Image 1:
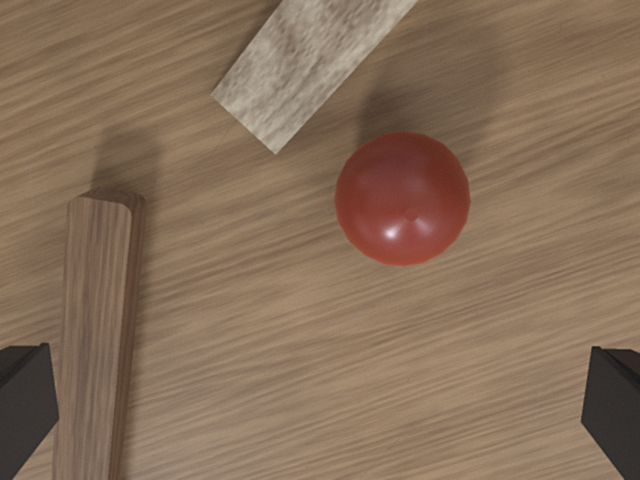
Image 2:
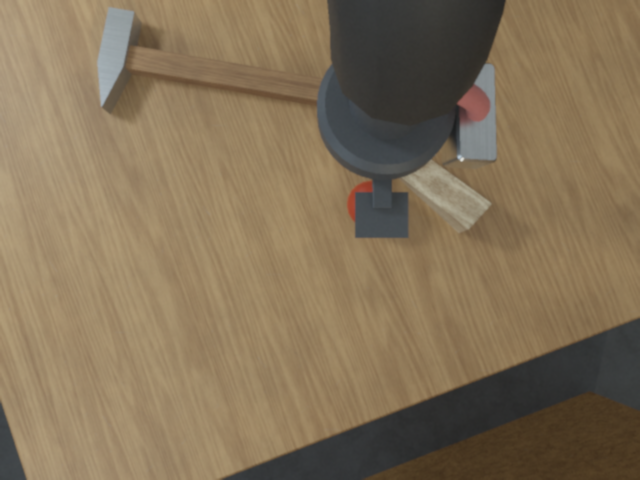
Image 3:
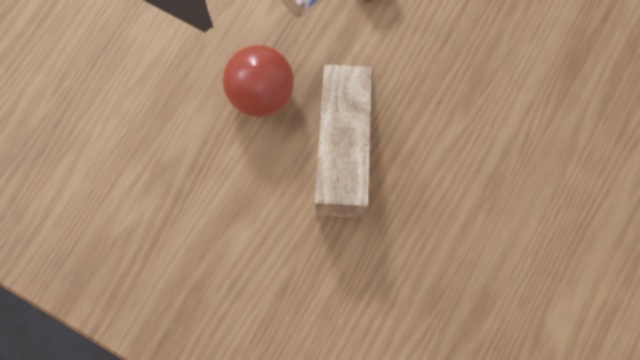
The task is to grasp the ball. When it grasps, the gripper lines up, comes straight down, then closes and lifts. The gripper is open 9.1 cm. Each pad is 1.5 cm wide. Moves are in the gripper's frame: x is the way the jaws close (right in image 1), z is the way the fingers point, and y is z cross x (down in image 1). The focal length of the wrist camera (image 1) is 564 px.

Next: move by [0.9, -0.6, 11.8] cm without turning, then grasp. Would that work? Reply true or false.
true

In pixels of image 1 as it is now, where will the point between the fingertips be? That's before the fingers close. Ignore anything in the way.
[344, 204]

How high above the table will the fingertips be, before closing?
1.4 cm

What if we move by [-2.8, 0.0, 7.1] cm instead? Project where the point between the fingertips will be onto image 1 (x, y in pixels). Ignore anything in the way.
[223, 257]
